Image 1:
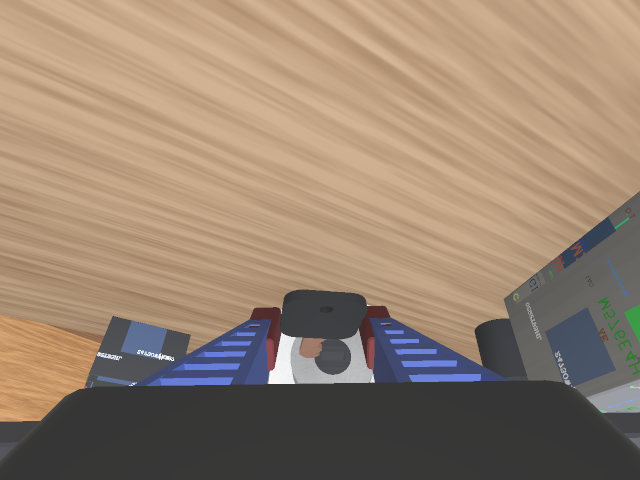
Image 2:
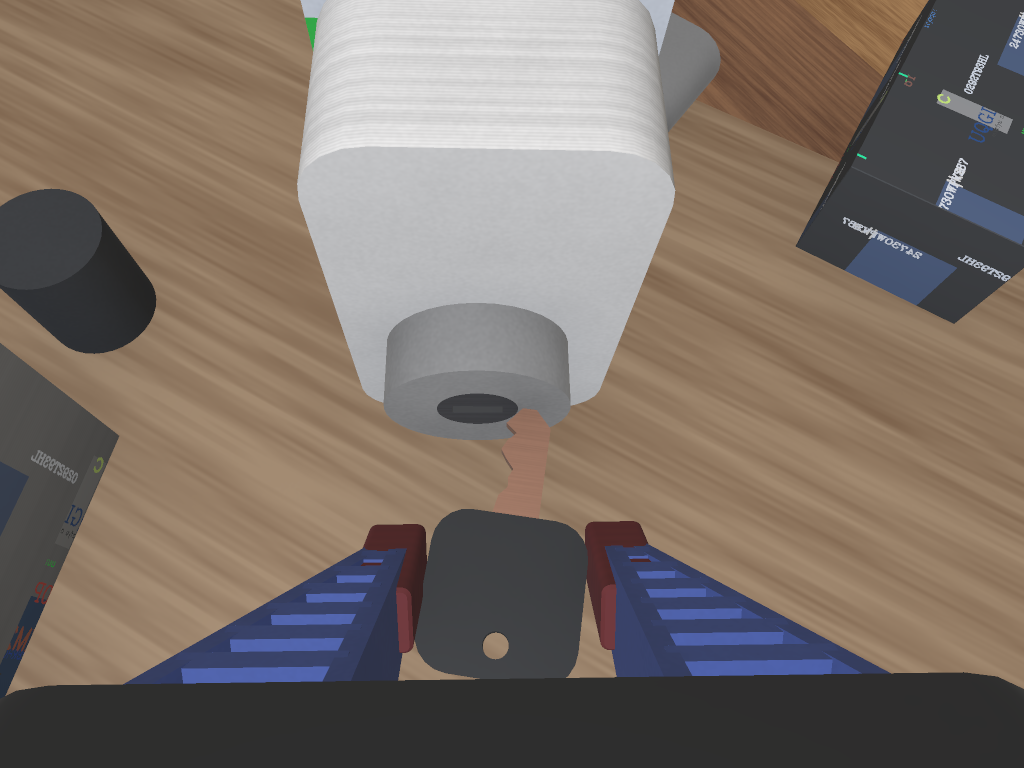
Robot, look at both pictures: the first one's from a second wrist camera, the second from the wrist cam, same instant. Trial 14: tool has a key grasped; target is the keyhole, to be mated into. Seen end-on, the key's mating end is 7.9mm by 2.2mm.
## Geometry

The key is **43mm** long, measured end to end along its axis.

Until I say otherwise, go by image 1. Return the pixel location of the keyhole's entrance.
(332, 356)
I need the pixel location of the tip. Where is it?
(308, 355)
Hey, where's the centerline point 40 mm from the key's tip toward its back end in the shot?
(326, 301)
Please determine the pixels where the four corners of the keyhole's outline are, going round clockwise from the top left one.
(321, 351), (344, 352), (344, 360), (321, 359)
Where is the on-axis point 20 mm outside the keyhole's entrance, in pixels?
(334, 334)
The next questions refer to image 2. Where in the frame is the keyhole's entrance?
(477, 409)
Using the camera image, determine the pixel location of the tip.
(529, 411)
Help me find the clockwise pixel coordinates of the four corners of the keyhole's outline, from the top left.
(451, 405), (503, 406), (502, 412), (452, 412)
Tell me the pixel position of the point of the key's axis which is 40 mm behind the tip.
(493, 657)
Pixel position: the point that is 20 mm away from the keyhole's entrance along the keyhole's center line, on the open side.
(477, 525)
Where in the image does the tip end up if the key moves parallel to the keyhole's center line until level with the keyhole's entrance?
(529, 409)
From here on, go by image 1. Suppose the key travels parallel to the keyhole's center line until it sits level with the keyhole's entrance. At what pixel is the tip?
(308, 355)
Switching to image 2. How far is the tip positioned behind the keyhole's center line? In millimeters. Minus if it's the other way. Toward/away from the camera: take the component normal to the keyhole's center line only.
0.3
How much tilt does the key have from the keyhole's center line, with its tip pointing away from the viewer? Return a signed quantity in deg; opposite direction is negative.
-1
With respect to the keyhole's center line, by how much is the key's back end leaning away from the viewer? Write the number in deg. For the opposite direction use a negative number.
1
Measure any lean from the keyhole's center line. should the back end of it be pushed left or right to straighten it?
right
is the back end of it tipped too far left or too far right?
left
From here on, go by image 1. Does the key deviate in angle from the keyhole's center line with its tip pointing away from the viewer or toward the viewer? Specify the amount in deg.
toward, 1°
